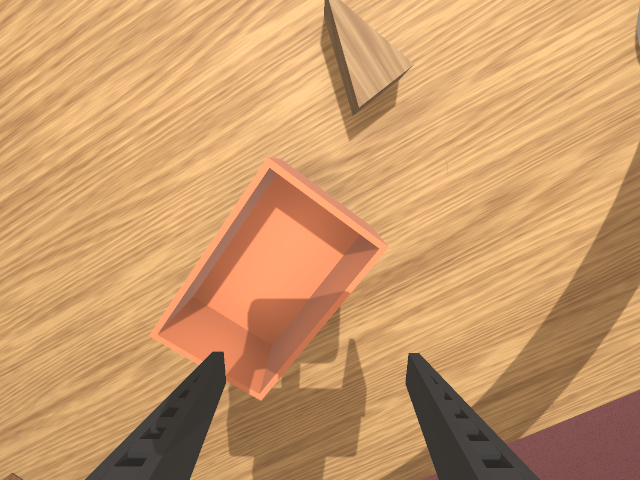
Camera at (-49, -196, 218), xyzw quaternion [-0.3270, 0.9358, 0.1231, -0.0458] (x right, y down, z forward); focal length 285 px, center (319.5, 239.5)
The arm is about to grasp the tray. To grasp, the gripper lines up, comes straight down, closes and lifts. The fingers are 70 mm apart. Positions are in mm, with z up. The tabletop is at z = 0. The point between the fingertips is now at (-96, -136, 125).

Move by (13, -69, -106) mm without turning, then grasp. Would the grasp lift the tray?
No

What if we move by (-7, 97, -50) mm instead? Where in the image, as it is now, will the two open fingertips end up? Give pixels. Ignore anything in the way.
(173, 420) and (285, 421)

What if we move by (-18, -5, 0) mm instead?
(269, 382) and (448, 384)

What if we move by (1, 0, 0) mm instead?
(223, 366) and (405, 367)

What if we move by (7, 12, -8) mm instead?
(202, 362) and (369, 364)
